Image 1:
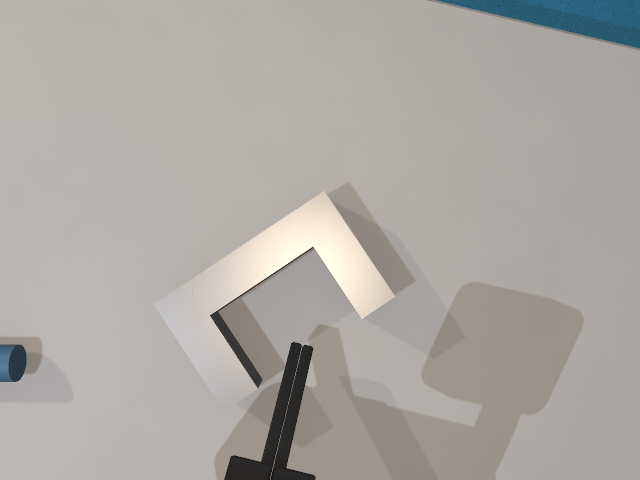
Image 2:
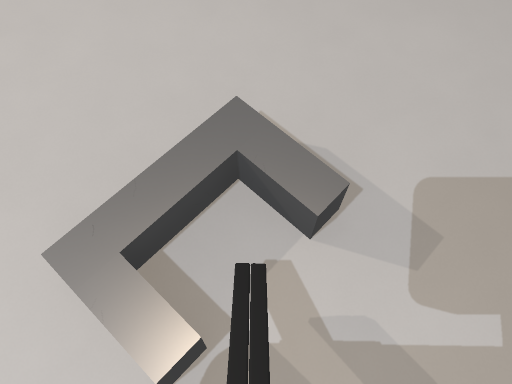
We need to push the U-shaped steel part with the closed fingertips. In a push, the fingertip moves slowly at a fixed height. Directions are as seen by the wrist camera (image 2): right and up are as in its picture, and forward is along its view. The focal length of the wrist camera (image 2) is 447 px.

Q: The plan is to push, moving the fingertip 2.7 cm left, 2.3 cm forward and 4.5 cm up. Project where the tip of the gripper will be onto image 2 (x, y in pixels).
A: (178, 139)

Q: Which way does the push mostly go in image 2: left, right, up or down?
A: up

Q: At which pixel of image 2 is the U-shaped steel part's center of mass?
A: (193, 218)

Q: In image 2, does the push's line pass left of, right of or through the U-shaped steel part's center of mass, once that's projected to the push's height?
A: Right of it

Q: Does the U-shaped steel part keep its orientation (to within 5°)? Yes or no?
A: No

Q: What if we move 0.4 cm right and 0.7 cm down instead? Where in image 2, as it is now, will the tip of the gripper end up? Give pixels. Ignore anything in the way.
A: (263, 295)

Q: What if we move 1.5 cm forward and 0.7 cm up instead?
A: (250, 245)
